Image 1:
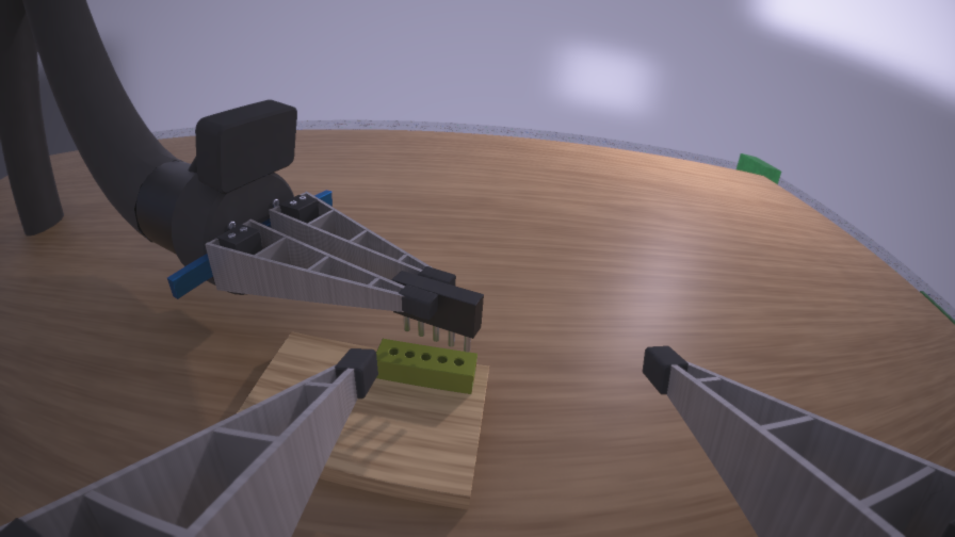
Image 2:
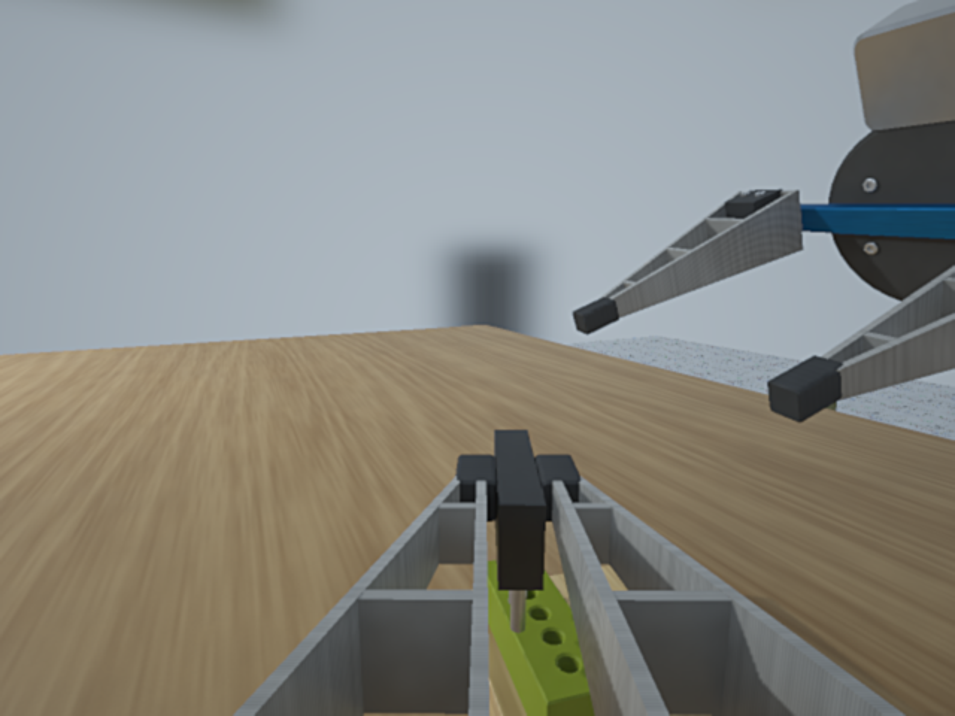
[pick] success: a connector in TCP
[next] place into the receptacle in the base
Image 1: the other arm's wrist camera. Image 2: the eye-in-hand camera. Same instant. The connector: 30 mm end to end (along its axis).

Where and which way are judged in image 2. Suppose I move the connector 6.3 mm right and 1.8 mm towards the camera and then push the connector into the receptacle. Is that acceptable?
No. Roll the connector 16° counterclockwise, as seen from its tail end. Then make that move, and guide it straight in.
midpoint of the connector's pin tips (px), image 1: [436, 339]
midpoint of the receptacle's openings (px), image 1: [425, 356]
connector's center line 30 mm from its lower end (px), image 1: [436, 287]
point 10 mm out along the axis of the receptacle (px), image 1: [425, 341]
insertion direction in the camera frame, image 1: [-0.09, 0.85, 0.53]
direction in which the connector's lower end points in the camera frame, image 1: [-0.07, 0.85, 0.53]
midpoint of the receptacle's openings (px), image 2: [539, 612]
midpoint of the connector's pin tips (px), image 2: [513, 579]
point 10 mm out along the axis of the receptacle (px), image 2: [540, 574]
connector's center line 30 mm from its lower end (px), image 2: [515, 462]
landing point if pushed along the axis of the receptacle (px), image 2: [513, 606]
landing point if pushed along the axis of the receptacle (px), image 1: [435, 350]
